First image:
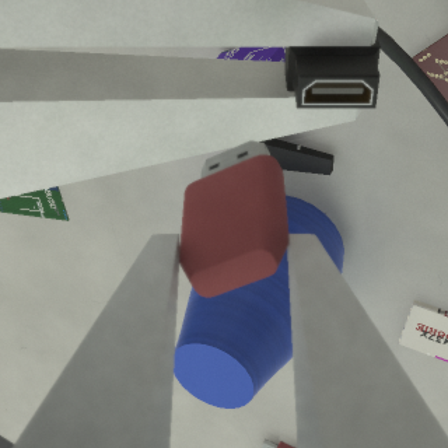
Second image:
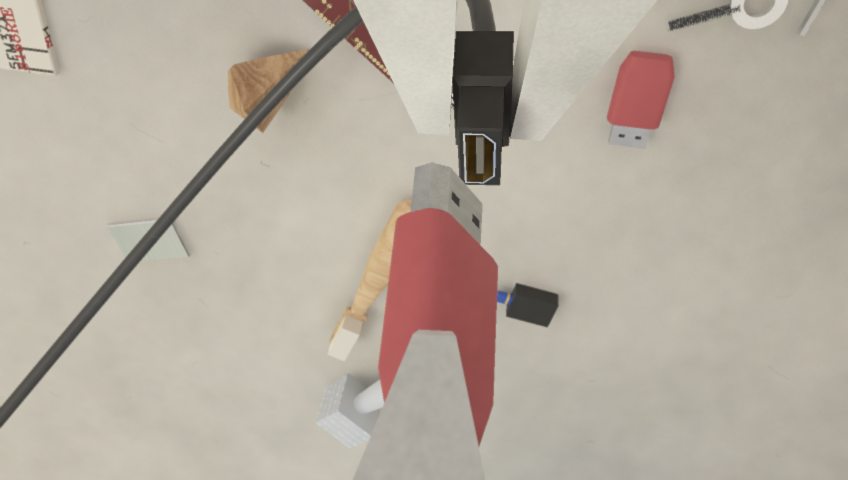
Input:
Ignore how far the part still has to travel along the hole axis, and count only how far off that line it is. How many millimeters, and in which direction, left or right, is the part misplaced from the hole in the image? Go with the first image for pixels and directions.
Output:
23.0 mm, left
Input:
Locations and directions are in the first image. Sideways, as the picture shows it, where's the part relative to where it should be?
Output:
Too far left
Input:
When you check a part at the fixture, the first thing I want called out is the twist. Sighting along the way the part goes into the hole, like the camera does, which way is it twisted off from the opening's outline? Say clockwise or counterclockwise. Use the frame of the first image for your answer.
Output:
counterclockwise
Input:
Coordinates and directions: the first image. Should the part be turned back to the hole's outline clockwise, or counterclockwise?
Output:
clockwise
